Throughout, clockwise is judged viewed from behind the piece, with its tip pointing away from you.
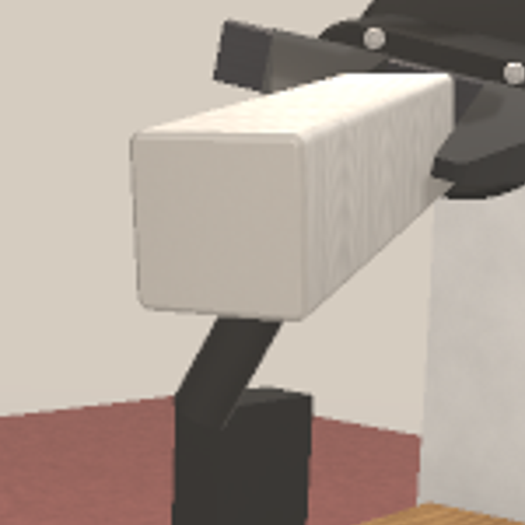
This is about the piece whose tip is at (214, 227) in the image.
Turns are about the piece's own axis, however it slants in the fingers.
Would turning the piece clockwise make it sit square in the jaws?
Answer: No
